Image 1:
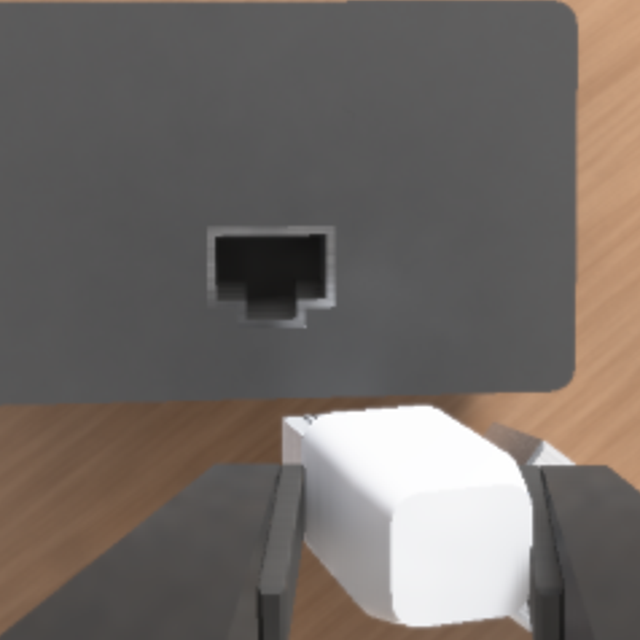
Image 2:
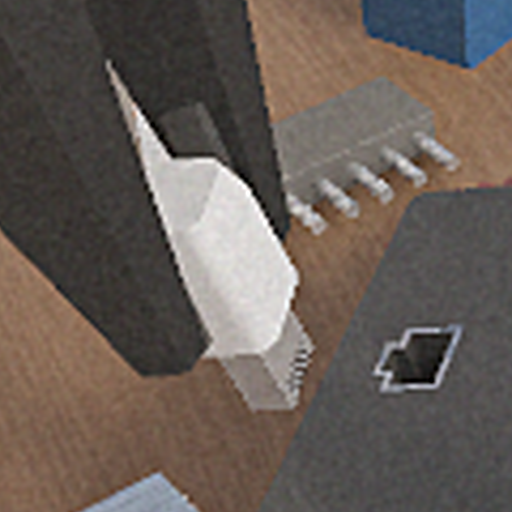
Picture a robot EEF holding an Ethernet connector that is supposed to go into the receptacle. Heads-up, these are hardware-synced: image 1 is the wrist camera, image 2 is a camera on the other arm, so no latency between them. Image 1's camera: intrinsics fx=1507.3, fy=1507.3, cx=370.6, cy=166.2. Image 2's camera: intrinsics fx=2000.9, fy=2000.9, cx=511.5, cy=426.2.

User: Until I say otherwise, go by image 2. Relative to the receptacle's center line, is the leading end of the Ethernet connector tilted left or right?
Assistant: right

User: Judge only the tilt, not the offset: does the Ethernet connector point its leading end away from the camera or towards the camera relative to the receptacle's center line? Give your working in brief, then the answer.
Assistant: Leading end at (283, 379)
30 mm back along its center line: (199, 242)
If it were straight, that would be at (213, 209)
The difference has a component of 21.7 px towards the camera
At about 3.64 px/mm, that's 21.7 / 3.64 = 6.0 mm
Its tail end leans asin(6.0 / 30) = 12° that way, so its leading end points away from the camera
Answer: away

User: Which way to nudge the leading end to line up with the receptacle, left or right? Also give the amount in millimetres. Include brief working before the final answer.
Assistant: Leading end at (283, 379), receptacle at (422, 358)
Gap along the axis ≈ 2.4 mm
Pushed straight in, it lands at (288, 392)
Its miss has a component of 136.9 px left
Scale that way ≈ 6.89 px/mm
Offset = 136.9 / 6.89 = 19.9 mm
Answer: 19.9 mm right
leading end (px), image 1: (333, 442)
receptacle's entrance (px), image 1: (271, 267)
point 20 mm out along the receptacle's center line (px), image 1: (275, 298)
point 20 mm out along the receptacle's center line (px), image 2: (382, 246)
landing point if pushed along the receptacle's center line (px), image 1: (332, 436)

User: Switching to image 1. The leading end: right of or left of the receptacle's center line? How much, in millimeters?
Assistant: 6.7 mm right

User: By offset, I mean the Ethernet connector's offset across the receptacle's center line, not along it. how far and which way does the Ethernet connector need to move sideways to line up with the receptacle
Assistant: 6.7 mm left
